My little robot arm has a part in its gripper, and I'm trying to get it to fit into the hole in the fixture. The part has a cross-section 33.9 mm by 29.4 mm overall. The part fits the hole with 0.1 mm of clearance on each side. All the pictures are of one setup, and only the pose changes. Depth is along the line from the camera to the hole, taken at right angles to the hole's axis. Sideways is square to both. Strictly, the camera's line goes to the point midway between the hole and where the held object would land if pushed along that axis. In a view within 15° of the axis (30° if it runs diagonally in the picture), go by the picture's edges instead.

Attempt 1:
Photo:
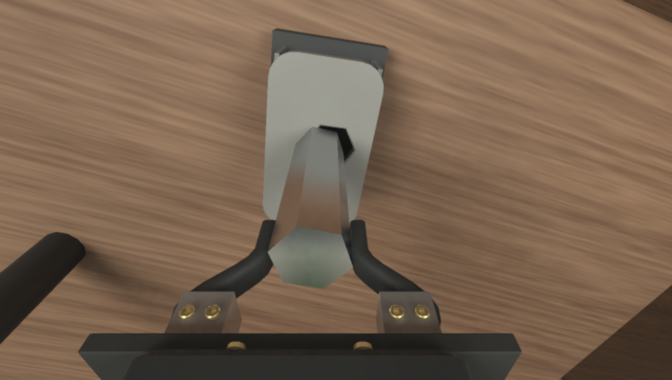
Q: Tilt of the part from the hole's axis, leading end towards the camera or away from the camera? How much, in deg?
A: 0 deg

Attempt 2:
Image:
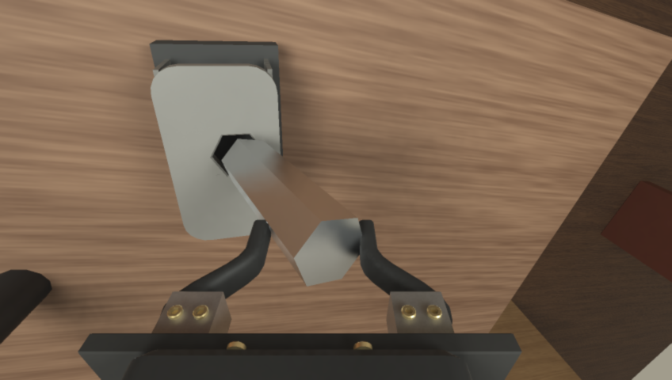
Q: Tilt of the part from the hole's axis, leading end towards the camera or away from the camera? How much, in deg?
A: Away, 6 deg

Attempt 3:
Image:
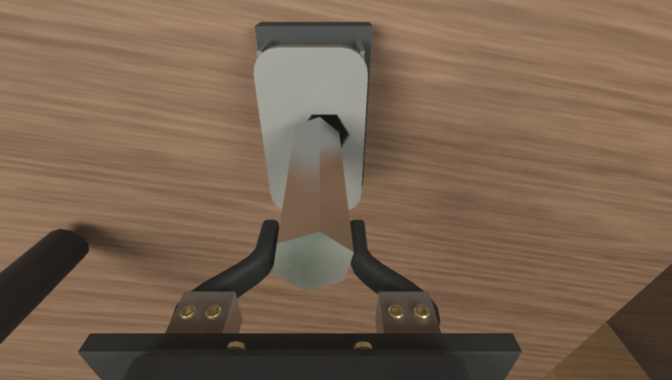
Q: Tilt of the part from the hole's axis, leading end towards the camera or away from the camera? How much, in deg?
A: 0 deg

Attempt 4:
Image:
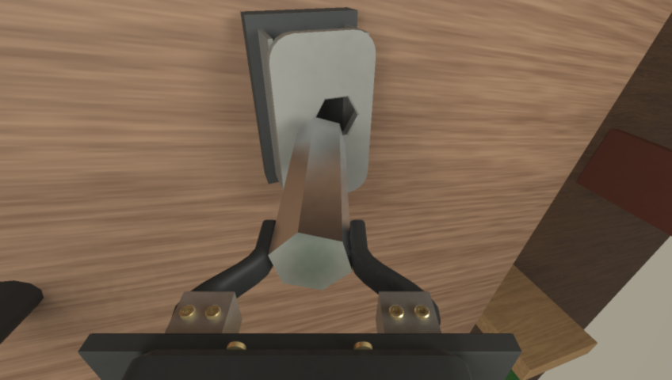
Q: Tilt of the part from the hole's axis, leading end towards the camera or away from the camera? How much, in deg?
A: Away, 13 deg

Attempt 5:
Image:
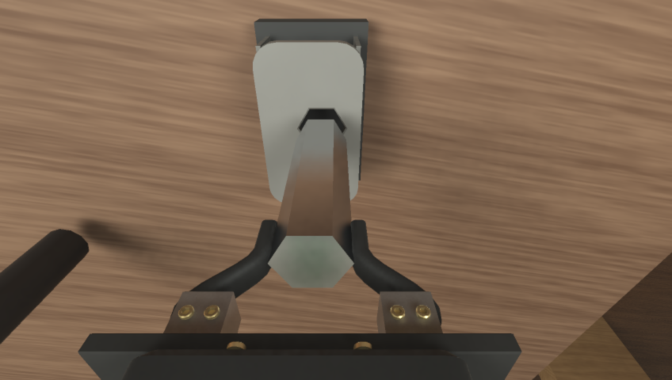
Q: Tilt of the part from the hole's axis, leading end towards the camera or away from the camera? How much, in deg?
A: 0 deg

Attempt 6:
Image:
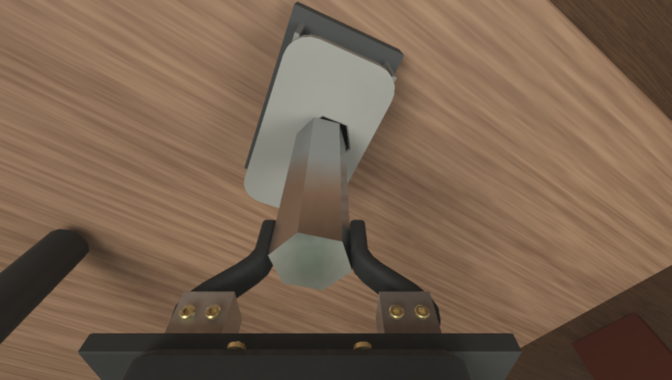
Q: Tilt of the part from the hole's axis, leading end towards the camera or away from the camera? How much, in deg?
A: 0 deg

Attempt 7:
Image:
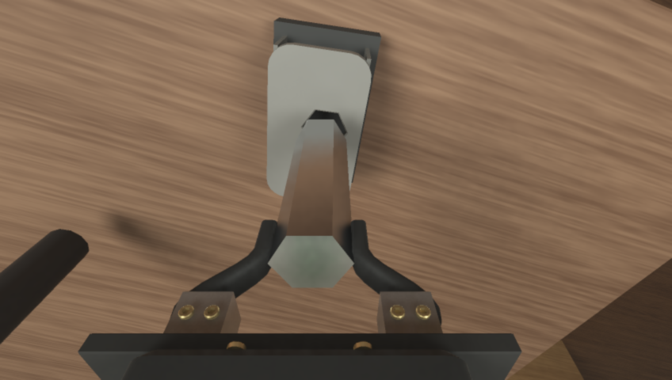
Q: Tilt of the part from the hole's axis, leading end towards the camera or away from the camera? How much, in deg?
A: Away, 1 deg

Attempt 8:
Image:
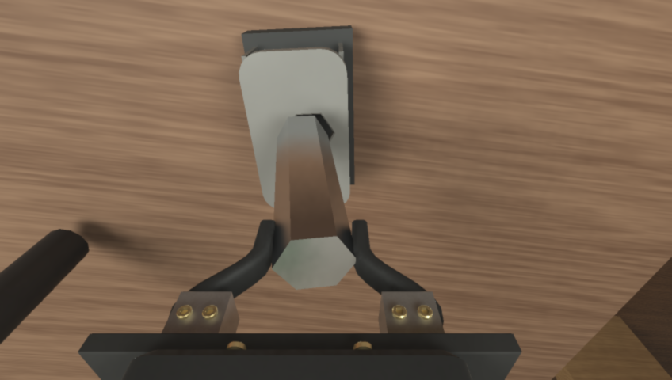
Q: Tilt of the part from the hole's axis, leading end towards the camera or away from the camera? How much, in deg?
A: Towards, 2 deg
